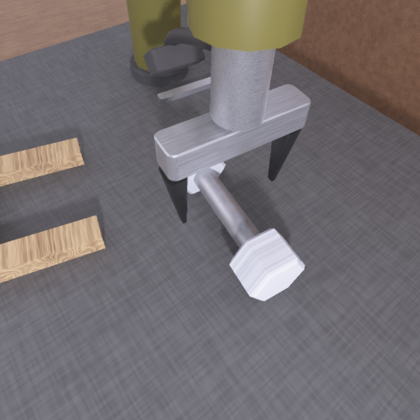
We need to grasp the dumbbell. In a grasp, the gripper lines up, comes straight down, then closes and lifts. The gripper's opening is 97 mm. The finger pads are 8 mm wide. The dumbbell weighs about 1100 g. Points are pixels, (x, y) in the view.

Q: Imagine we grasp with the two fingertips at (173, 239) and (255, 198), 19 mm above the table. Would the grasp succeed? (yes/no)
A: yes
